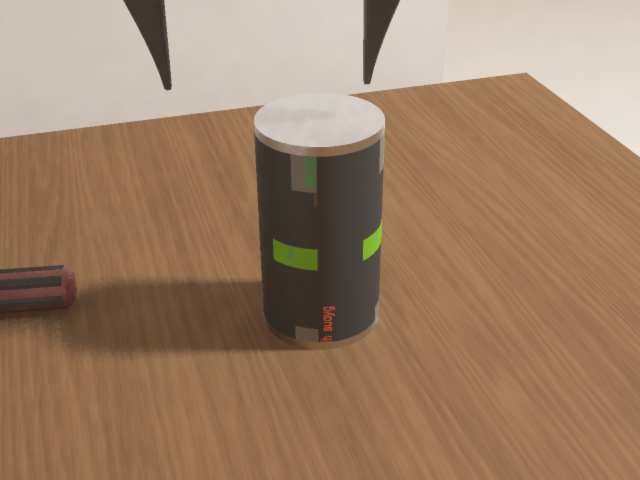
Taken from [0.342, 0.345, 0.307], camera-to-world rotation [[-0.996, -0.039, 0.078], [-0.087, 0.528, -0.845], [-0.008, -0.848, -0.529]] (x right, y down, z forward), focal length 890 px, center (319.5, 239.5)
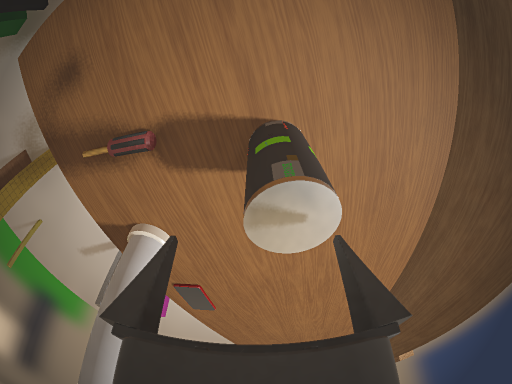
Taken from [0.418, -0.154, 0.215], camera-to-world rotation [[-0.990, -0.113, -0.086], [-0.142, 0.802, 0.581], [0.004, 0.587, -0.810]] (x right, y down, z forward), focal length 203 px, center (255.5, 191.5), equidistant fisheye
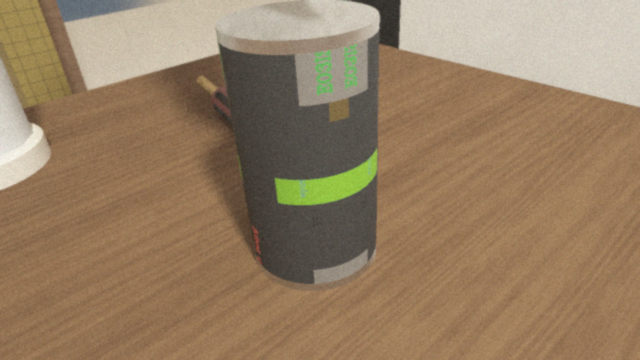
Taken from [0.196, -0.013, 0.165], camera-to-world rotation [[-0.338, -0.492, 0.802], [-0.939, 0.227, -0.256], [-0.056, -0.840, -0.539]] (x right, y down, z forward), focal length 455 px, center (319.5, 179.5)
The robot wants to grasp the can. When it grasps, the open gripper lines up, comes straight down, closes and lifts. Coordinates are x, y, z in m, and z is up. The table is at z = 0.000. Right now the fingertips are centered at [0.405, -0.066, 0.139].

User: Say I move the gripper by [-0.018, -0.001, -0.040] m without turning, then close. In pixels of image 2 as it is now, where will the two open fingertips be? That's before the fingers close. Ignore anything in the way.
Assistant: [215, 200] and [340, 199]

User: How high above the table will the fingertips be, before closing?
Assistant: 0.099 m

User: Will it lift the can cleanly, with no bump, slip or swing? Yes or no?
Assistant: Yes
